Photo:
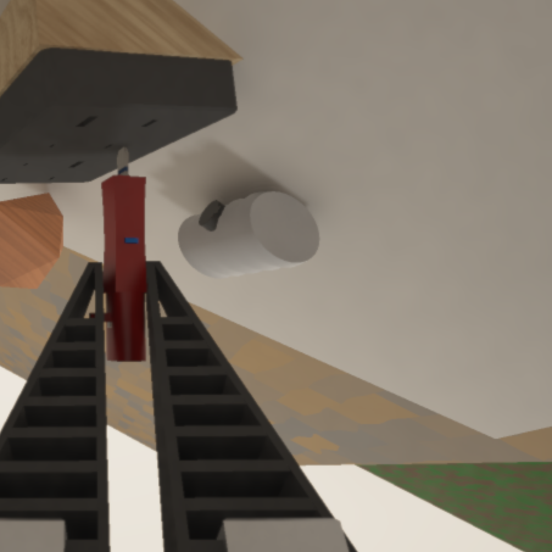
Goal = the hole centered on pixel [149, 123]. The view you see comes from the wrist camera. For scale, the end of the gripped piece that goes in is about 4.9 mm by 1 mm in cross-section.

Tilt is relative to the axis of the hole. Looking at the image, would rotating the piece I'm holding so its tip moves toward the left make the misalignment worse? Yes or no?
No
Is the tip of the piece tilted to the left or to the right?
The tip is tilted to the right.
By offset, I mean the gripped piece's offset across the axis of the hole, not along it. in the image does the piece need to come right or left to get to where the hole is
right
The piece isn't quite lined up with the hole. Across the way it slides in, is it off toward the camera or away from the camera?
away
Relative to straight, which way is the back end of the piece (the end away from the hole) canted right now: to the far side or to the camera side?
Camera side
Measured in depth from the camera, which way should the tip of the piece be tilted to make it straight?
Toward the camera
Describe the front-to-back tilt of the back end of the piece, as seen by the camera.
Leaning toward the camera
